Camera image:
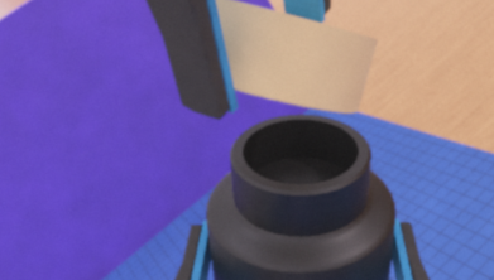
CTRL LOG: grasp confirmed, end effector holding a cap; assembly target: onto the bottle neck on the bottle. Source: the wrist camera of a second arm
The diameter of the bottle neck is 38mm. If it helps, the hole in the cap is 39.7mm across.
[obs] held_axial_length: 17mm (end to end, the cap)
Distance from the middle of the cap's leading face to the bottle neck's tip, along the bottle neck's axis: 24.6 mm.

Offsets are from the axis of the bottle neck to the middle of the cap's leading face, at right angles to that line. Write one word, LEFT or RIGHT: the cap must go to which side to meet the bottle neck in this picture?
RIGHT
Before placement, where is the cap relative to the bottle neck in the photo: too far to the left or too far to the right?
It's too far to the left.
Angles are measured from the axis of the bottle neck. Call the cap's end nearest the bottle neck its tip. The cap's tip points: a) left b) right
a
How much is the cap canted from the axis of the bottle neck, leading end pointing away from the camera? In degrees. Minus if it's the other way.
-23.1
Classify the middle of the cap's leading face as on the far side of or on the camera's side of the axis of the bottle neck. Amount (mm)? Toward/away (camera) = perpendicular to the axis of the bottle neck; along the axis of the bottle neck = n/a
10 mm to the camera's side
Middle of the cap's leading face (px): (267, 87)
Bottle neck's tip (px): (300, 149)
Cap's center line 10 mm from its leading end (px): (277, 45)
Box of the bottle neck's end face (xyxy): [232, 114, 368, 190]
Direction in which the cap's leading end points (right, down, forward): [-0.25, 0.95, 0.17]
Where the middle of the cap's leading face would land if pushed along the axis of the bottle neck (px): (270, 172)
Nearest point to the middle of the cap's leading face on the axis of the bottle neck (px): (299, 67)
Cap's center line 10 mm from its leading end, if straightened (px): (265, 48)
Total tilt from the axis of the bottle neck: 27.6 degrees
